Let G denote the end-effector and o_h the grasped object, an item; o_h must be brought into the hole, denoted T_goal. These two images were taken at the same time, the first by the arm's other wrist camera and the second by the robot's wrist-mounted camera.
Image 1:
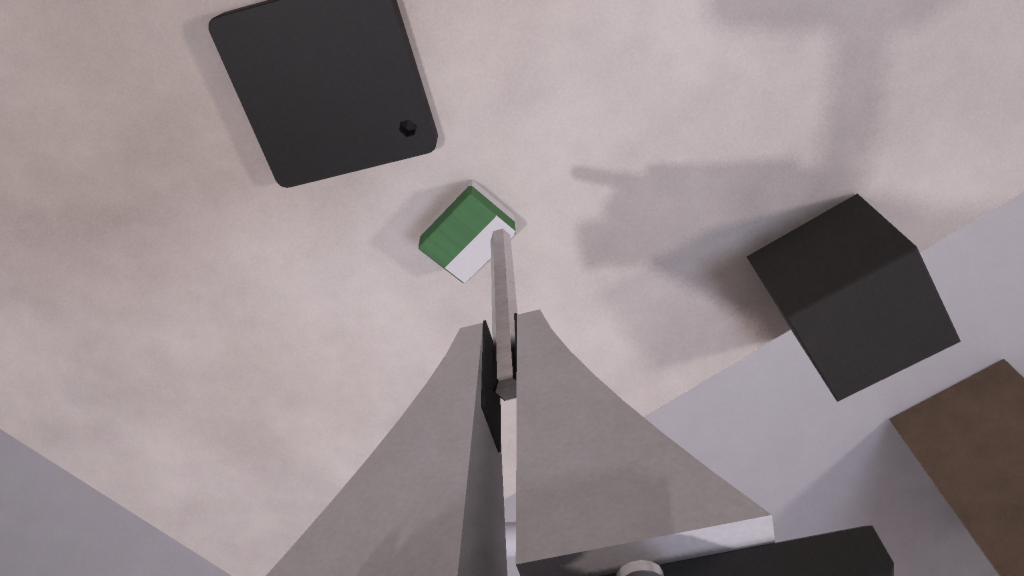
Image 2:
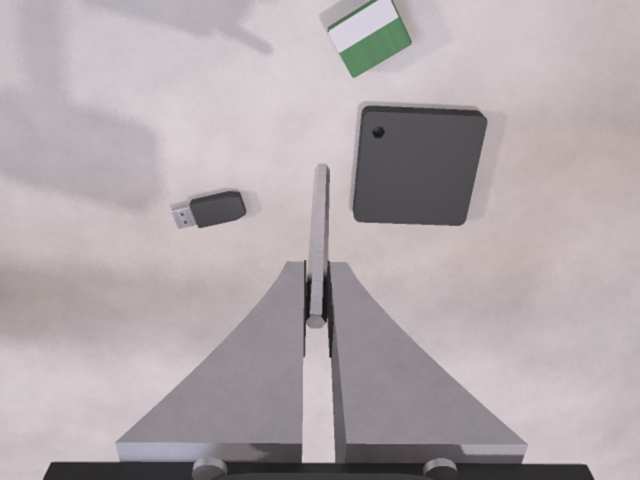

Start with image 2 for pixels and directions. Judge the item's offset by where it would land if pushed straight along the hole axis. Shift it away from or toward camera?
Away
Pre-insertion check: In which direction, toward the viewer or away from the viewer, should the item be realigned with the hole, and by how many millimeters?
Away from the viewer, 21.5 mm
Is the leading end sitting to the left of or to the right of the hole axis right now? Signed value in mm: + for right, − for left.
-27.1
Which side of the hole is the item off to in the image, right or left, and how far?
Left, 27.1 mm
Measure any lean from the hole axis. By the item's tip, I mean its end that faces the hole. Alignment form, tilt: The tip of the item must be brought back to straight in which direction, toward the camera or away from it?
The tip must be brought back 5° away from the camera.
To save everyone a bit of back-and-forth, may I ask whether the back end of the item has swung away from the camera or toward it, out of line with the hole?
Away
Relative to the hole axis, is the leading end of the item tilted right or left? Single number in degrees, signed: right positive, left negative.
4
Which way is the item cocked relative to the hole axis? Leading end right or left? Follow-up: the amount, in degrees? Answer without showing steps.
right, 4°
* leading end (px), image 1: [500, 237]
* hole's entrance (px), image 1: [407, 128]
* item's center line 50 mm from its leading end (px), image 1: [504, 317]
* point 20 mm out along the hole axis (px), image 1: [401, 146]
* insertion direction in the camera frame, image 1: [-0.02, -0.51, 0.86]
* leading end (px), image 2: [322, 169]
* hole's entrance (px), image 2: [378, 132]
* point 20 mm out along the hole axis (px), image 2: [383, 146]
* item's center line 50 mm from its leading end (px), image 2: [318, 251]
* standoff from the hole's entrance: 82.6 mm
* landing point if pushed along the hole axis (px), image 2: [318, 105]
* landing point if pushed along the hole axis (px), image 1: [499, 140]
